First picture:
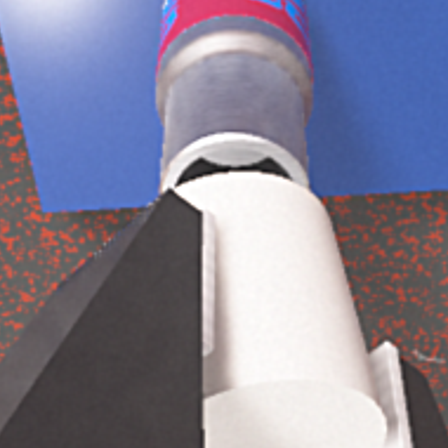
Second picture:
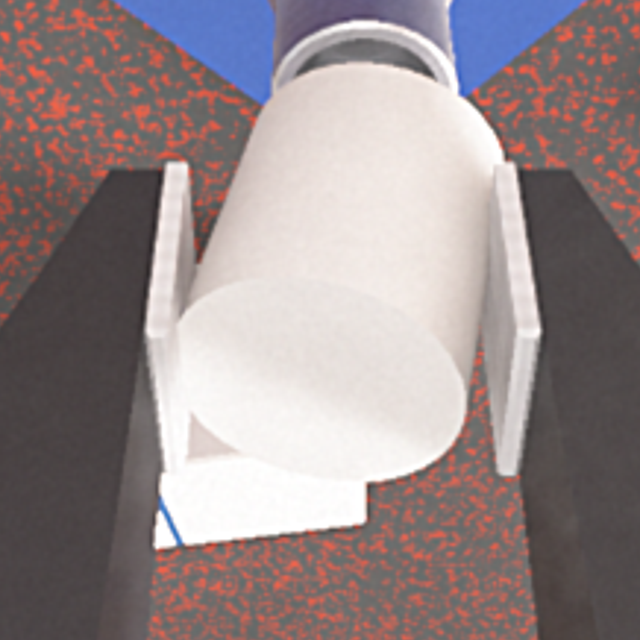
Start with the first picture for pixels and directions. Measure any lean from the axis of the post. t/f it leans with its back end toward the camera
false
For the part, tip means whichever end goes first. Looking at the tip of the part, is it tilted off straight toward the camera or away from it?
Toward
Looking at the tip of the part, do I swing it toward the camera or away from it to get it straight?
Away
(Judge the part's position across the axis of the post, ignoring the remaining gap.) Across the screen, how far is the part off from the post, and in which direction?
1 mm to the left
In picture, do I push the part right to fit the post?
Yes
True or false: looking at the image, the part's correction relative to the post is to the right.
True
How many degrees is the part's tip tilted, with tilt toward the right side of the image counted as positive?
-8°
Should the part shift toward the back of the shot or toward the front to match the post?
Toward the back
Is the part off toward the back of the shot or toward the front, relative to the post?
Toward the front
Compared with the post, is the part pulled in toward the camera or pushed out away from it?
Pulled in
